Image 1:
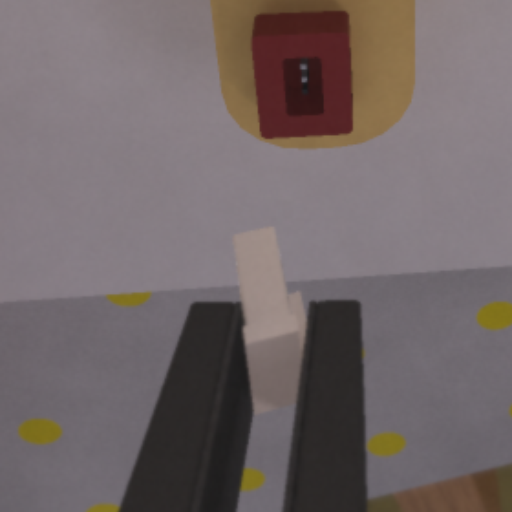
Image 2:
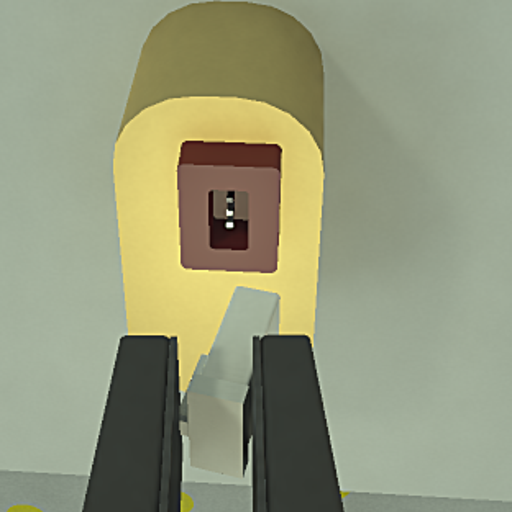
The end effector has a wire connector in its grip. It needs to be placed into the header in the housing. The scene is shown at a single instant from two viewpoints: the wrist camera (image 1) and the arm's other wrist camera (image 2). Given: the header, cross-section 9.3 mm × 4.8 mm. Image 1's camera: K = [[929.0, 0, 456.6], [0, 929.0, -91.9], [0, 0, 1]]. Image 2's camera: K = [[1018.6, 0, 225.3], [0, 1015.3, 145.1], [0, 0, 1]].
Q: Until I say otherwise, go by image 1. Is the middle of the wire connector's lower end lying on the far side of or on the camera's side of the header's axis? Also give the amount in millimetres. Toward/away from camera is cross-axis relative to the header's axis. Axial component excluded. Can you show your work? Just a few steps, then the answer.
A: Image 1: tip at x=256, y=257, header at x=303, y=87
Image 2: tip at x=258, y=320, header at x=228, y=220
Let g be the gap along the axis, d the offset away from image 1's camera, and s the offset to the right in image 1
s ≈ -3.8 mm
In image 1 it looks 18.5 mm out along the axis: 0.63 g + 0.78 d + 0.02 s = 18.5
In image 2 it looks 9.5 mm out along the axis: 0.65 g - 0.76 d - 0.03 s = 9.5
Solving: g = 21.7 mm, d = 6.2 mm
So: 6.2 mm to the far side
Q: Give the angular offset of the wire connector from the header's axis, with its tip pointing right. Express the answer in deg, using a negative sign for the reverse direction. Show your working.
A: Tip at x=256, y=257
10 mm back along its center line: x=269, y=333
If it were straight, that would be at x=248, y=337
The difference has a component of 20.6 px right
At about 10.11 px/mm, that's 20.6 / 10.11 = 2.0 mm
Its rear end leans asin(2.0 / 10) = 12° that way, so its tip points left
So: -12
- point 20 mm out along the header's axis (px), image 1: x=296, y=204
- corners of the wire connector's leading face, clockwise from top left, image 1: x=232, y=232, x=274, y=223, x=280, y=281, x=239, y=291
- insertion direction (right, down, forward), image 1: [-0.11, -0.47, 0.88]
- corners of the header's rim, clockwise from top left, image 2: x=208, y=189, x=249, y=191, x=248, y=250, x=209, y=248
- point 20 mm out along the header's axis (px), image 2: x=214, y=344
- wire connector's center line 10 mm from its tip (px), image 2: x=230, y=396
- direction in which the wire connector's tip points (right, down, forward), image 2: [0.28, -0.57, 0.77]
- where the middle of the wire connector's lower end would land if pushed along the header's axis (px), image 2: x=267, y=184
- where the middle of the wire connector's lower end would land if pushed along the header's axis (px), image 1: x=270, y=123
